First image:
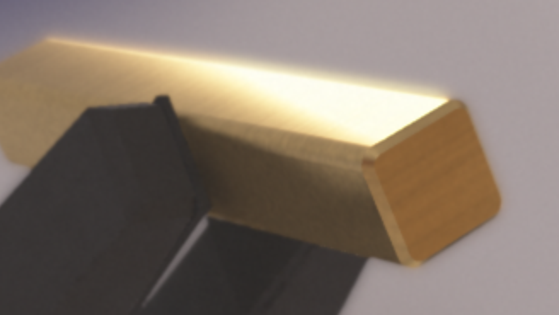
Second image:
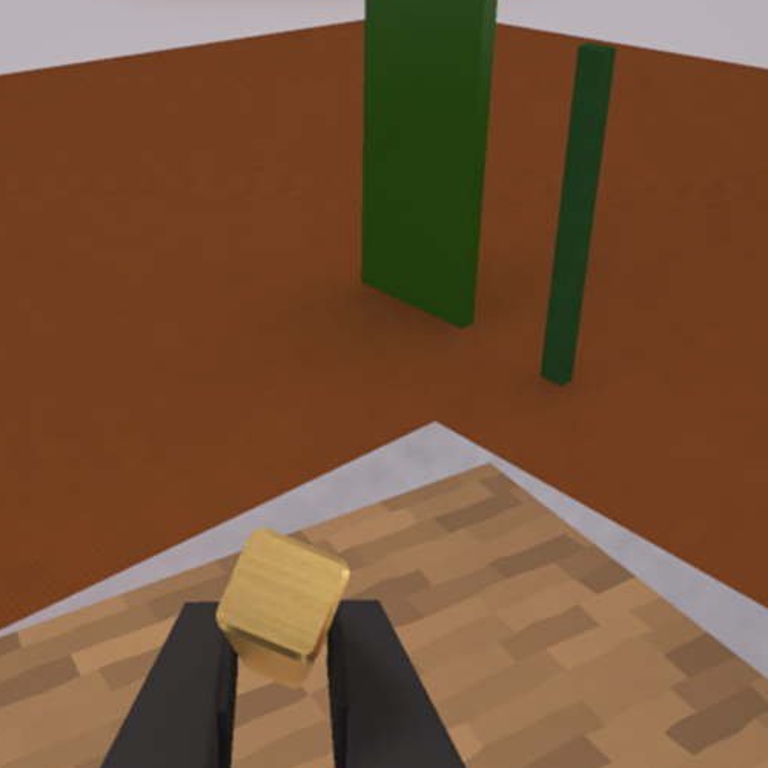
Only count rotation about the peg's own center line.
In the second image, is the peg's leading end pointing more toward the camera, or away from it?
Away
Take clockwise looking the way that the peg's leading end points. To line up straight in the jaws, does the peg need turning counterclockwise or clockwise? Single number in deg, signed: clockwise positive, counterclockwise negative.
-22
